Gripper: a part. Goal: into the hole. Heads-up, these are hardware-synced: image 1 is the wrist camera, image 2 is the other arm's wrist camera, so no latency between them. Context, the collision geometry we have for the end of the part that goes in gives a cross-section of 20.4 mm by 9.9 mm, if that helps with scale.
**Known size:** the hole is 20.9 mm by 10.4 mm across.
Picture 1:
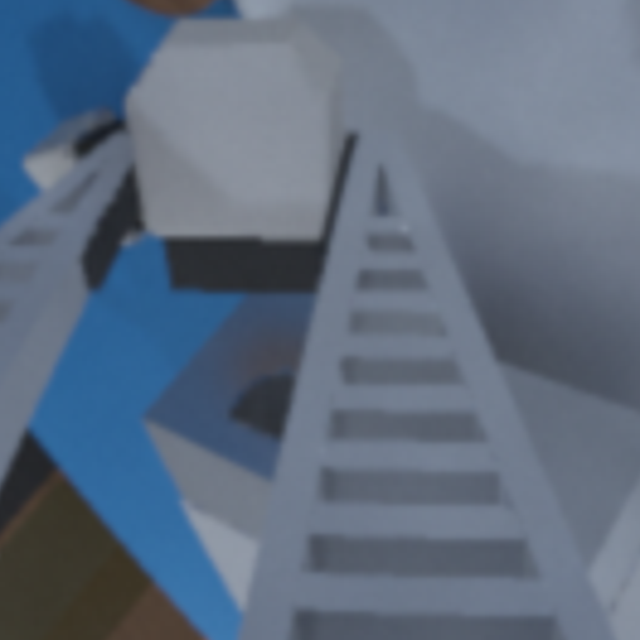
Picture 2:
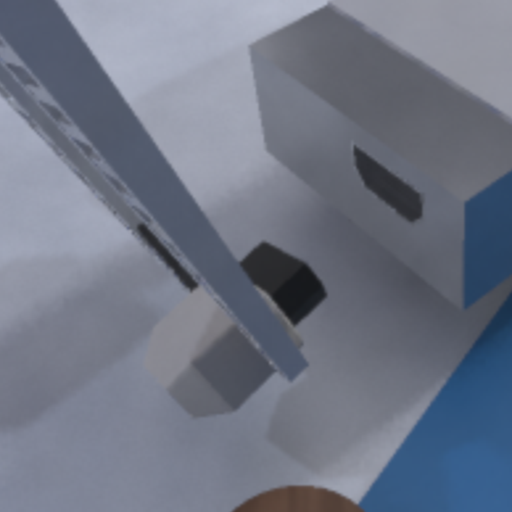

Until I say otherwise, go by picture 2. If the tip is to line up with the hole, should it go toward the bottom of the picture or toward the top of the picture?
up
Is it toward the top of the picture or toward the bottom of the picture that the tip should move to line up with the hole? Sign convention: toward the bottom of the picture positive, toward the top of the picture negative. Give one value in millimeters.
-3.9
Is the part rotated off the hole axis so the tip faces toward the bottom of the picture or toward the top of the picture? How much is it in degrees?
9.8° up
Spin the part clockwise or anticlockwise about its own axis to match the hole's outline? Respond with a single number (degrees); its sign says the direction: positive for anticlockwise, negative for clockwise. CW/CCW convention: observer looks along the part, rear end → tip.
-28.5
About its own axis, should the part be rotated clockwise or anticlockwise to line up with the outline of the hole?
clockwise
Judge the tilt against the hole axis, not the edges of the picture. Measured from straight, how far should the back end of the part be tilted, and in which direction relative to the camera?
10.1°, toward the camera
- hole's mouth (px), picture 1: [305, 415]
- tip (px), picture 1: [256, 272]
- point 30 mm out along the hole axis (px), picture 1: [257, 270]
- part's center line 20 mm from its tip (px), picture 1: [241, 133]
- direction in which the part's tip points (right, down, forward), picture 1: [0.01, 0.86, 0.51]
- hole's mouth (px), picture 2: [387, 187]
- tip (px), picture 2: [298, 268]
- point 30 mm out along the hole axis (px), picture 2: [270, 262]
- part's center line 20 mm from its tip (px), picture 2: [220, 341]
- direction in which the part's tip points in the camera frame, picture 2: [0.70, -0.65, 0.31]
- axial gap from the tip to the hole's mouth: 26.0 mm
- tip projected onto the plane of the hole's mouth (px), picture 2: [397, 202]
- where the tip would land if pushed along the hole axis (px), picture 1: [297, 395]
